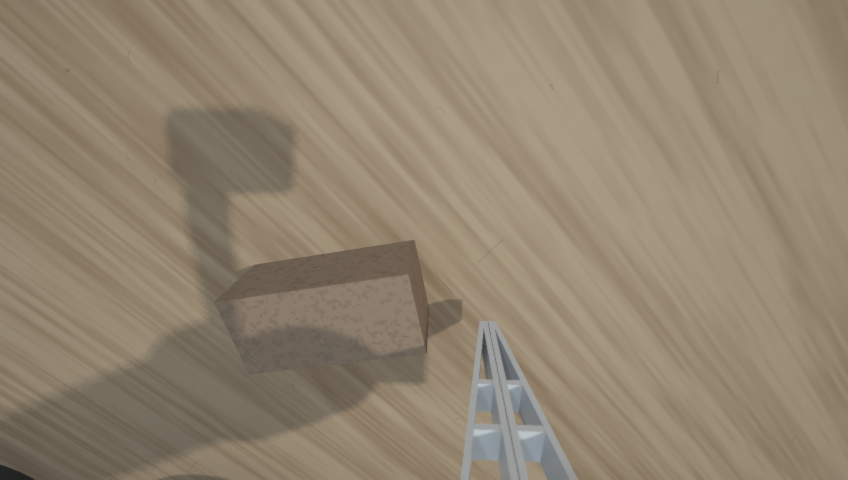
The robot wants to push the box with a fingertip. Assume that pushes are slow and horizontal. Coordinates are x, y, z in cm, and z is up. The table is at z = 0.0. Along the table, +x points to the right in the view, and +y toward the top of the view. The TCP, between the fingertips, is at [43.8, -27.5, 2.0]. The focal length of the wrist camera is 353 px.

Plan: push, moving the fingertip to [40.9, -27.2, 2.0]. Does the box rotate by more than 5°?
No.
